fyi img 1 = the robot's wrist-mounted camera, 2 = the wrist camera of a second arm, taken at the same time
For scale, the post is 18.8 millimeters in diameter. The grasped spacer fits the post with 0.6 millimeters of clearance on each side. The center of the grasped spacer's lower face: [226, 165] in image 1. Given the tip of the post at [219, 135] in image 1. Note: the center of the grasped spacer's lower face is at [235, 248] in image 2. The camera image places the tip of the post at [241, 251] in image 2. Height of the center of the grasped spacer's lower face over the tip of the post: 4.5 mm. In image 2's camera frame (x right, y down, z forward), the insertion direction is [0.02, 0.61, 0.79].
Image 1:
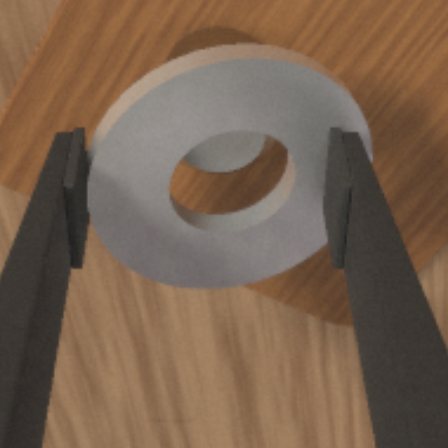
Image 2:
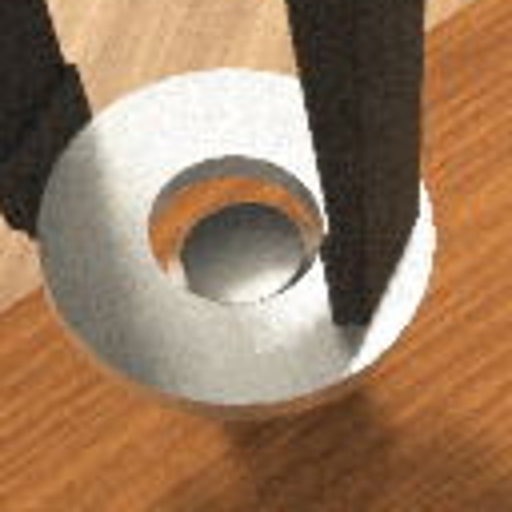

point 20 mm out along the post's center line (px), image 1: [221, 217]
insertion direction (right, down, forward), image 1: [0.00, -0.56, 0.83]
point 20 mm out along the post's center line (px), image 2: [214, 143]
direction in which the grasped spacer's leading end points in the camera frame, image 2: [-0.16, 0.54, 0.83]
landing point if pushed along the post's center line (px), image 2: [241, 270]
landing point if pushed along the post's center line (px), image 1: [226, 149]

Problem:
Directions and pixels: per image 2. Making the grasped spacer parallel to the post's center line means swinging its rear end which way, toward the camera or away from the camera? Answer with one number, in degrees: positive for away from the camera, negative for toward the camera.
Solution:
7

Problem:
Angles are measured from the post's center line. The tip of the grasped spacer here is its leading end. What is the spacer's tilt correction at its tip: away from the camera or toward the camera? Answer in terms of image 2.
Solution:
The tip needs 7° toward the camera.

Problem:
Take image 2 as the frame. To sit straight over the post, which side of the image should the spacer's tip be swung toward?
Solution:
Right

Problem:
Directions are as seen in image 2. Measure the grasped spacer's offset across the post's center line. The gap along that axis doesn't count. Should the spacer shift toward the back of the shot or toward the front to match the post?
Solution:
Toward the back

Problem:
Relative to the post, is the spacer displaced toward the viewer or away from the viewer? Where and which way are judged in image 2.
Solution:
Toward the viewer

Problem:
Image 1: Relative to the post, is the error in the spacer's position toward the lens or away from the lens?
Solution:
Away from the lens

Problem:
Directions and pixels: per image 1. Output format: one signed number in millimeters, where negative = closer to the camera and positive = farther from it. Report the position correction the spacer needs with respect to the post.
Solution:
-2.7
